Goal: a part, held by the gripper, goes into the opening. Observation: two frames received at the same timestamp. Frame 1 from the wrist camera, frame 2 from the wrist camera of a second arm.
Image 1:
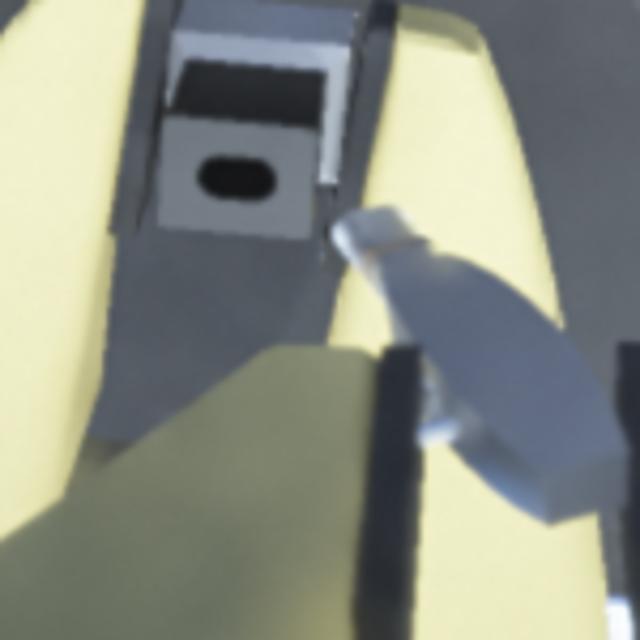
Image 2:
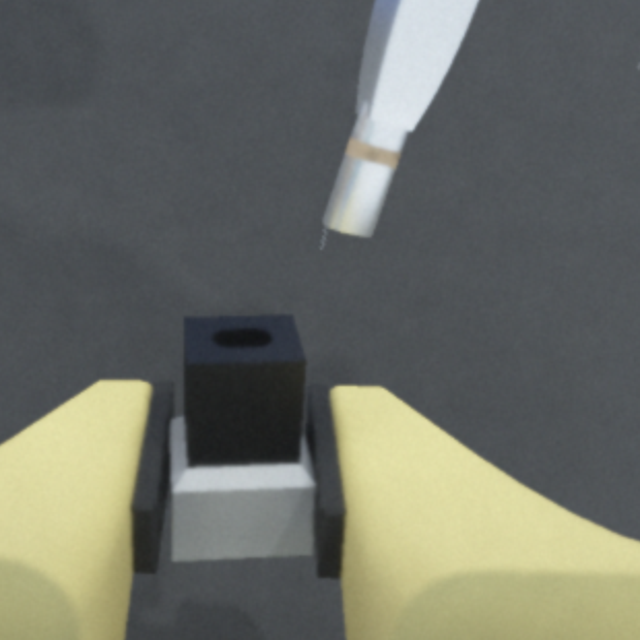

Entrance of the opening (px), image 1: (237, 178)
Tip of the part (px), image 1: (371, 226)
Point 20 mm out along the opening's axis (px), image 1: (203, 309)
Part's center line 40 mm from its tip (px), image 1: (580, 479)
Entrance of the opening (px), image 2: (242, 338)
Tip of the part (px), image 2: (346, 229)
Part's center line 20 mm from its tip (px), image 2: (415, 30)
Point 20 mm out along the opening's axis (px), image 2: (247, 146)
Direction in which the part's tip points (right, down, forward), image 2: [-0.29, 0.93, 0.21]
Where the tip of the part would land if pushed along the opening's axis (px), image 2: (340, 324)
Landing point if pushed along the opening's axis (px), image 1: (377, 163)
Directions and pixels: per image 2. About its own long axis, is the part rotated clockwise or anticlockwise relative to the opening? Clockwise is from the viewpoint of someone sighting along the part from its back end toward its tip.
Anticlockwise
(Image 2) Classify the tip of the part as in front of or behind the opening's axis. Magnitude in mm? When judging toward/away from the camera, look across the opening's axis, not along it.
Behind, 3.9 mm
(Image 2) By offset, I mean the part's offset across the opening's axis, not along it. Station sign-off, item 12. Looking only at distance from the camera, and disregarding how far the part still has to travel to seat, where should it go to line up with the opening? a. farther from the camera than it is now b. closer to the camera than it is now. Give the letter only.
b
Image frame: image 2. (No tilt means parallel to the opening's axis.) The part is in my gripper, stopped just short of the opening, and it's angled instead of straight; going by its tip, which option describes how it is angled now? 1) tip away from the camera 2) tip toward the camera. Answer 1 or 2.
2
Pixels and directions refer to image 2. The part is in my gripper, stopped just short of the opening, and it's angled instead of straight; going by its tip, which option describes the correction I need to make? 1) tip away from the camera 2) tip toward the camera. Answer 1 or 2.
1
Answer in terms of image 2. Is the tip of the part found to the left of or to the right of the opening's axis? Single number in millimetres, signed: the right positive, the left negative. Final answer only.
9.7
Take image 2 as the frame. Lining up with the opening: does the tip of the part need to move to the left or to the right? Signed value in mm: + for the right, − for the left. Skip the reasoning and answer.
-9.7
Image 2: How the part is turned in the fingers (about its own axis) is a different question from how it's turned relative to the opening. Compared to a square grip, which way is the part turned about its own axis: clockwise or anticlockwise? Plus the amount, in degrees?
Anticlockwise, 8°
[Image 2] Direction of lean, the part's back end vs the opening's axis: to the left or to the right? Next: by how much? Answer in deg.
Right, 15°
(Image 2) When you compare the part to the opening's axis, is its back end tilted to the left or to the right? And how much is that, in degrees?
Right, 15°
